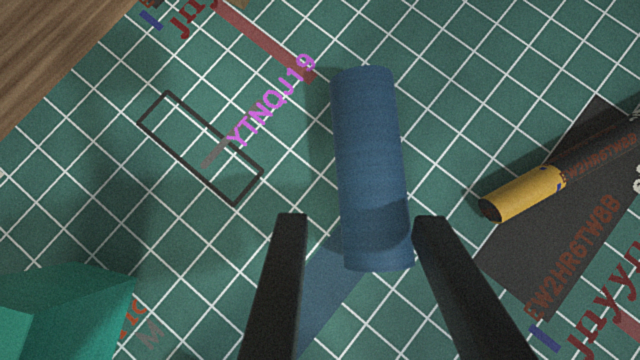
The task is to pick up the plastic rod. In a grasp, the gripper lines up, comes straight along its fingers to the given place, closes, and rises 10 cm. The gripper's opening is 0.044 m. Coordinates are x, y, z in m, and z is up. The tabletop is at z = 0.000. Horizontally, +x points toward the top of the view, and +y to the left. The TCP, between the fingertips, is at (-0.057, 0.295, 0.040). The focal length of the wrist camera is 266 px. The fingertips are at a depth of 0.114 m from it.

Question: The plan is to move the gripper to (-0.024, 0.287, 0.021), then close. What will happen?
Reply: It's held firmly, and lifts cleanly.

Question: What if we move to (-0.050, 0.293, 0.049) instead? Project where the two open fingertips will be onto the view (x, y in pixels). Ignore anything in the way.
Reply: (310, 206) and (421, 207)
